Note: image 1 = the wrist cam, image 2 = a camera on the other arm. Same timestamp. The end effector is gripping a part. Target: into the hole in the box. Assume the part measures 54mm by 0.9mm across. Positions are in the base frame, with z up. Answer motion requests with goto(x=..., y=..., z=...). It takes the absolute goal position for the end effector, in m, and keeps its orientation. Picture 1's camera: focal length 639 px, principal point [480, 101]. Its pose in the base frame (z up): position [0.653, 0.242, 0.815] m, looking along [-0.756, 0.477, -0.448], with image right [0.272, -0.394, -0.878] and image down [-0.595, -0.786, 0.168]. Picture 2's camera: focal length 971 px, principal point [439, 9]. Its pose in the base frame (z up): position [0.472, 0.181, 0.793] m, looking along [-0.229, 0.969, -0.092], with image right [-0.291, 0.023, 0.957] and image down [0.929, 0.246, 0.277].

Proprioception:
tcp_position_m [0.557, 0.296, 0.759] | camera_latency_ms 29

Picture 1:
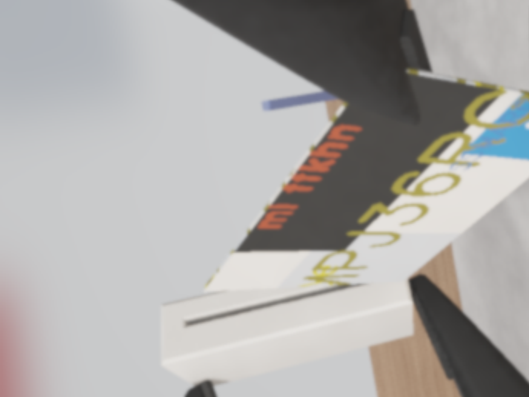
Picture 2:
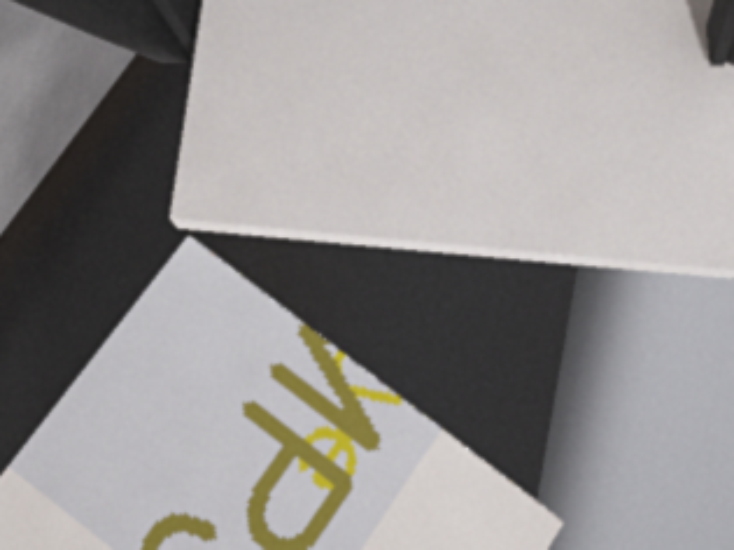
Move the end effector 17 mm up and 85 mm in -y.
goto(x=0.557, y=0.211, z=0.776)
